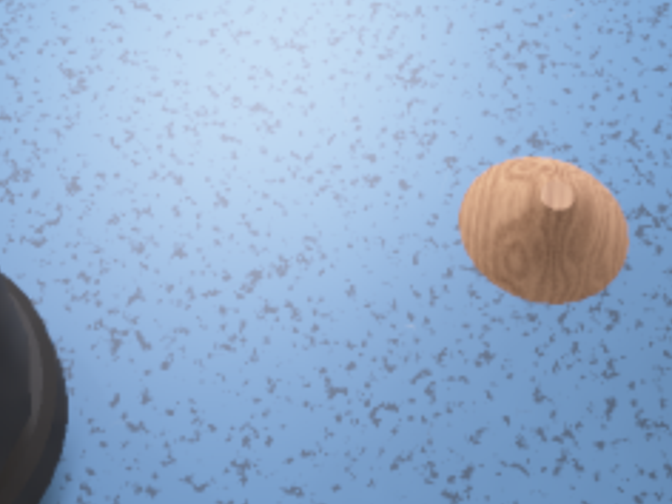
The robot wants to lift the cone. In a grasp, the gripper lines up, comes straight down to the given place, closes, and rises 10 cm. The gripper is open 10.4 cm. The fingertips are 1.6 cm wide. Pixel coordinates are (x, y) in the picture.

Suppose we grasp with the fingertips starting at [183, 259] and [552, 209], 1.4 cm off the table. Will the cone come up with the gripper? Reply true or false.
false
